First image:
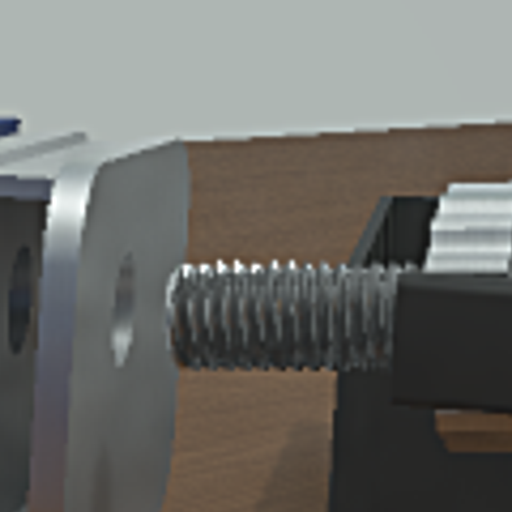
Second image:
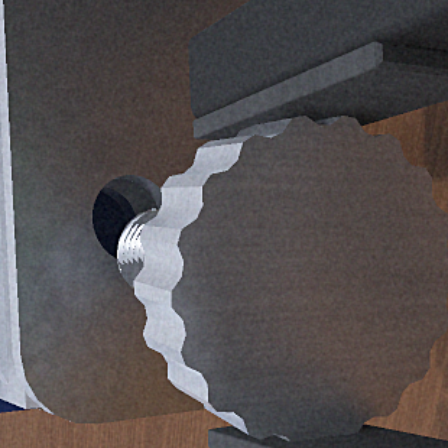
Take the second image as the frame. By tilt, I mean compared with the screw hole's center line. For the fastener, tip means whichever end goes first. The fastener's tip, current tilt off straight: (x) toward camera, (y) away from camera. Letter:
y

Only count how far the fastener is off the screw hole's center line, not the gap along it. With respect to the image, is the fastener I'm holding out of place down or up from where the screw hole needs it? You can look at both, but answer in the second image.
down

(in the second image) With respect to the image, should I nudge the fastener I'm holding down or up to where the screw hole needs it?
up

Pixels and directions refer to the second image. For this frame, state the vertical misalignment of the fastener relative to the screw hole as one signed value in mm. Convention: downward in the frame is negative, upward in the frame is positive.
-7 mm

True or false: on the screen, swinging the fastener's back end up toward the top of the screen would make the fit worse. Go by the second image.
False
